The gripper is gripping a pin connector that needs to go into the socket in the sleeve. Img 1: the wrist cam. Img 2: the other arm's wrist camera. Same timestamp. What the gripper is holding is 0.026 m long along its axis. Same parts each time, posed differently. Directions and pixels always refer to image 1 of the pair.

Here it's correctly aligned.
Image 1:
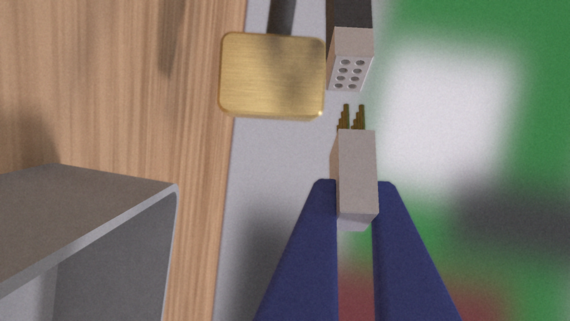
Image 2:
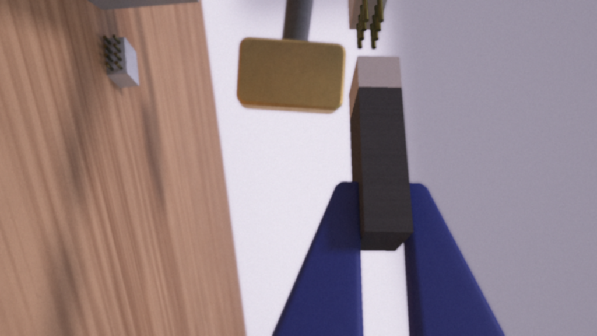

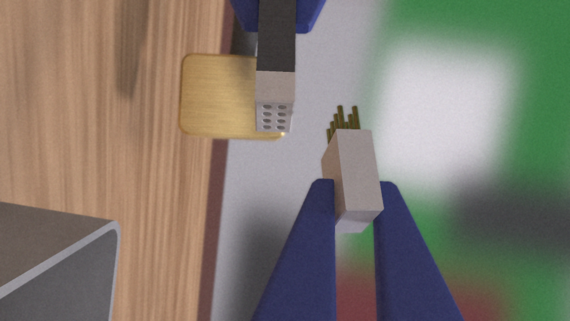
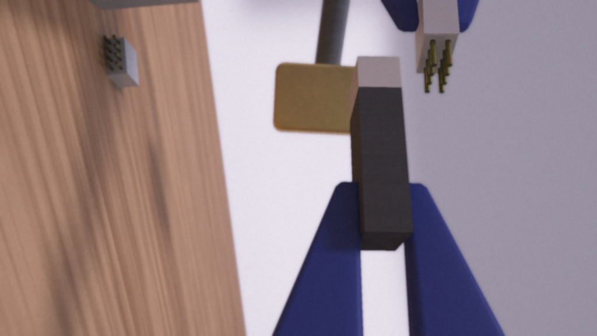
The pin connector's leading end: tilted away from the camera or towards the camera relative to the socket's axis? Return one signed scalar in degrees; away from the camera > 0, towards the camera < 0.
3
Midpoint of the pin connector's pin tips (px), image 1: (341, 118)
